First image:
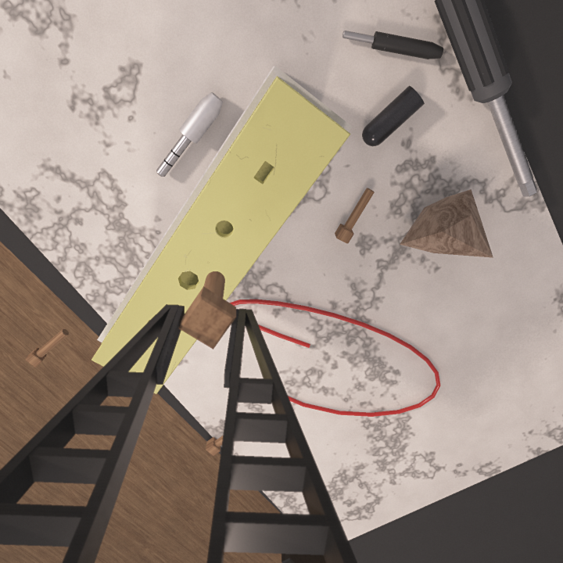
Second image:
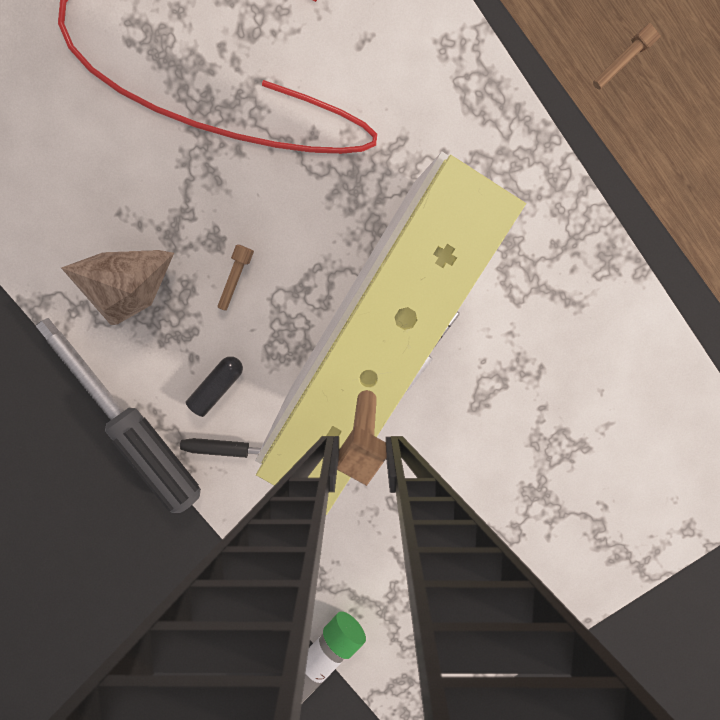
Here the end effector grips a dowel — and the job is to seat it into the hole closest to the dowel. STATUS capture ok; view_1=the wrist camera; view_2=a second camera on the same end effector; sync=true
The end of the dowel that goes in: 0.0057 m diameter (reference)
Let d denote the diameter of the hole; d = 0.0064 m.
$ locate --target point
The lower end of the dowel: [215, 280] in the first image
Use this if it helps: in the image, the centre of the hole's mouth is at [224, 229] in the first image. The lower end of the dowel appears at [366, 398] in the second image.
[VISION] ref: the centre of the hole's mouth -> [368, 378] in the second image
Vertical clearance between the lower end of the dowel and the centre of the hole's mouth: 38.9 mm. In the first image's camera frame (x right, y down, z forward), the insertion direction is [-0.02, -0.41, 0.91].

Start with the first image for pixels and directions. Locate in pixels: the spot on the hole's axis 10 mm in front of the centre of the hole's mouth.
[222, 238]
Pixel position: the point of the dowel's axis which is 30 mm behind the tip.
[209, 313]
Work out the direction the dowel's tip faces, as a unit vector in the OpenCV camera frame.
[-0.09, -0.26, 0.96]
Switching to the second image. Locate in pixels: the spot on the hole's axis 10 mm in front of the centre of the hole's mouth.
[368, 385]
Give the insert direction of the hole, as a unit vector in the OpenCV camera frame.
[0.00, -0.20, 0.98]
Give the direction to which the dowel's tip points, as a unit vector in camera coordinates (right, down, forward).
[0.05, -0.36, 0.93]
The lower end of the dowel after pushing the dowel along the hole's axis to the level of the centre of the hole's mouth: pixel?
[366, 370]
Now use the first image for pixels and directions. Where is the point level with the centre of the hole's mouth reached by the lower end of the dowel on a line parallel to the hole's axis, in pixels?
[226, 237]
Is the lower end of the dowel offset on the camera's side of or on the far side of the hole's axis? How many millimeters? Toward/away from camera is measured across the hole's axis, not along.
far side, 2.8 mm
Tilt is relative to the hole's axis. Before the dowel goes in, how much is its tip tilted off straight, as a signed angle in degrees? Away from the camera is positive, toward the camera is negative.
+10°
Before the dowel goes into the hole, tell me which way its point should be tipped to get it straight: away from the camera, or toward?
Toward
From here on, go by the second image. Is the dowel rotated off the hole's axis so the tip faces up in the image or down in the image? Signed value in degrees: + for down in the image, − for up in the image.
-10
